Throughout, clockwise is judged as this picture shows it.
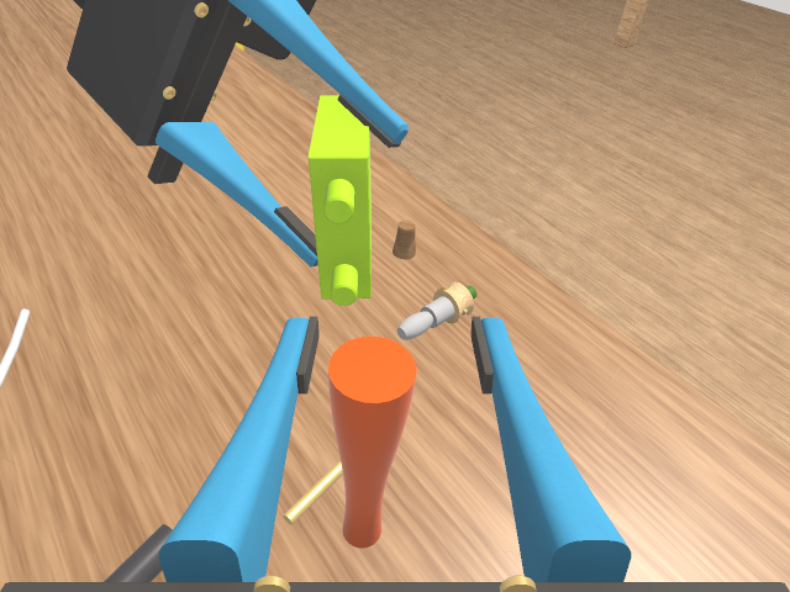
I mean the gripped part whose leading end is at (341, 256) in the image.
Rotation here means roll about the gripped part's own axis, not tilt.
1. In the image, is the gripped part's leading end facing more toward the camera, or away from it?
toward

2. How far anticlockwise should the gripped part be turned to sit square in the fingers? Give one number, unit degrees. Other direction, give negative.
-32
